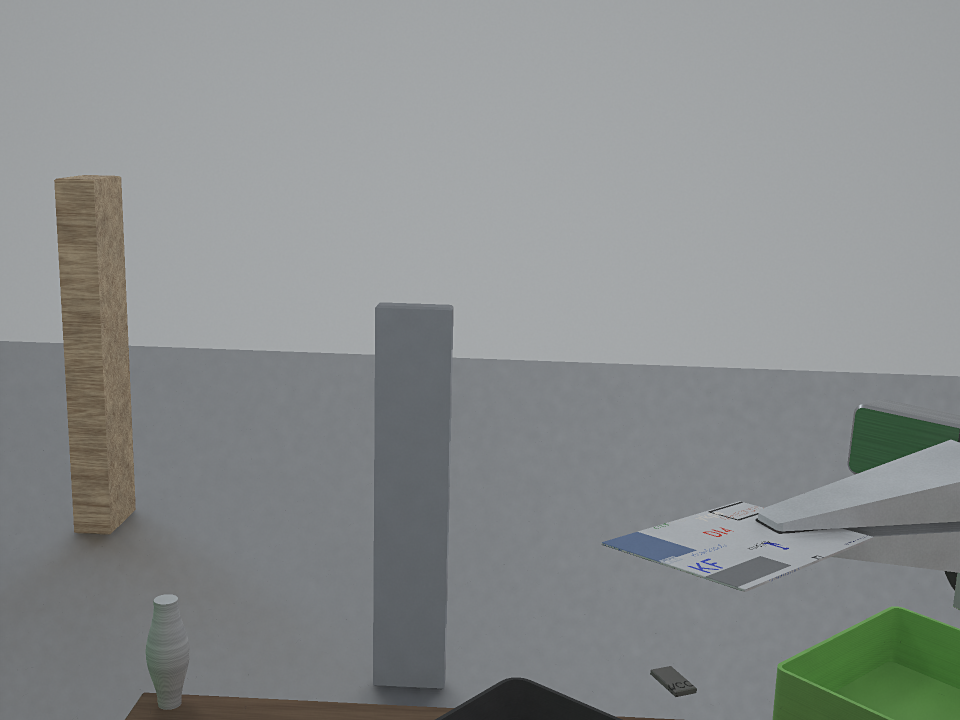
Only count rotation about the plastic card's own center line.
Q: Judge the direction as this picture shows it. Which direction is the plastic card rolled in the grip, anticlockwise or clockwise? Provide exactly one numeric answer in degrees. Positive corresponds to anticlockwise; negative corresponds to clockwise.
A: 2

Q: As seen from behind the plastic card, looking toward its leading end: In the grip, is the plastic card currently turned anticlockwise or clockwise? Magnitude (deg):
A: clockwise, 2°
